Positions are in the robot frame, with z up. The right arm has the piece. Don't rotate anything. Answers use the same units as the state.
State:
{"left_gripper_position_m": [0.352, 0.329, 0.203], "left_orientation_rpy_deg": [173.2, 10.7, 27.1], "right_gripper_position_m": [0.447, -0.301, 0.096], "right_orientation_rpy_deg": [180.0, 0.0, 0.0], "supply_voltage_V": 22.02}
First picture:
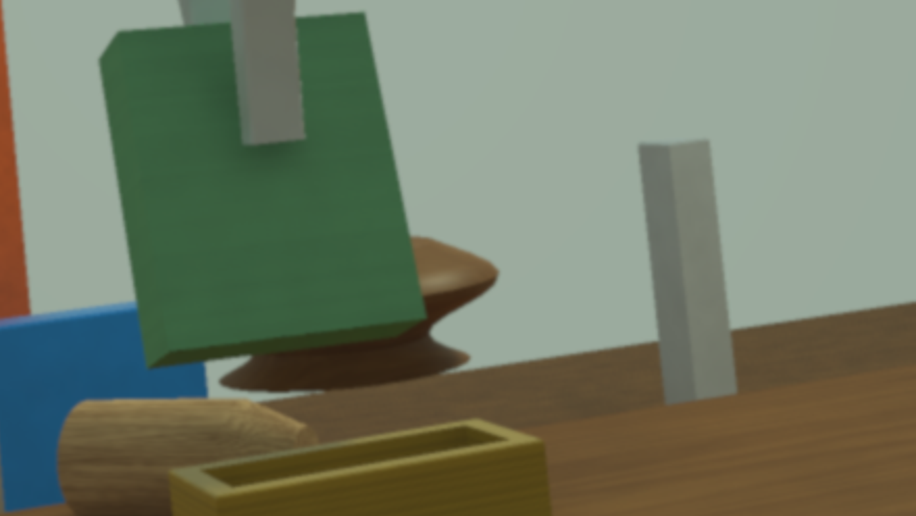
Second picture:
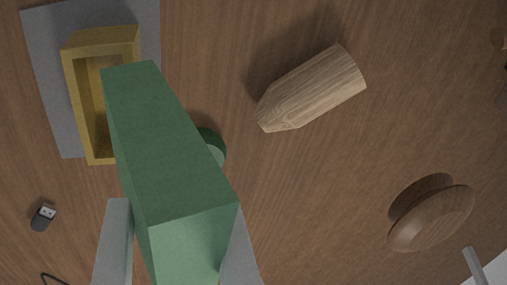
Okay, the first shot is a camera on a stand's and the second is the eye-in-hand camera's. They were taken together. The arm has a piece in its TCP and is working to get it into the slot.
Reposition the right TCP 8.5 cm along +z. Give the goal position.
[0.447, -0.301, 0.181]
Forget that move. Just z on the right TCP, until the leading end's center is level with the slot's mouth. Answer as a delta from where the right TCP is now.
[0.000, 0.000, -0.022]
